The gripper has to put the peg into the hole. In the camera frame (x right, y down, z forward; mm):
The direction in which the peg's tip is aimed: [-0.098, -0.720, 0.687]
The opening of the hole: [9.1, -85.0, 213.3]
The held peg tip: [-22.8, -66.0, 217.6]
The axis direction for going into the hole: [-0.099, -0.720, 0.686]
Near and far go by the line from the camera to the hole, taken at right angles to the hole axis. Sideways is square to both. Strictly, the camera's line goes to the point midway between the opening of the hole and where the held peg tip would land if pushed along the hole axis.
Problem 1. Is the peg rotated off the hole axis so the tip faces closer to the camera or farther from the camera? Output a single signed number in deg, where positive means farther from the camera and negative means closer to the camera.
0.0
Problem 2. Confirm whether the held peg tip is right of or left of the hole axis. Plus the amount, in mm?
left, 34.6 mm
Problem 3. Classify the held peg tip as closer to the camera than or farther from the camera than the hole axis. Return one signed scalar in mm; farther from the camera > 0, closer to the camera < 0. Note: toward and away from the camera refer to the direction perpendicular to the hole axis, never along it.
11.8
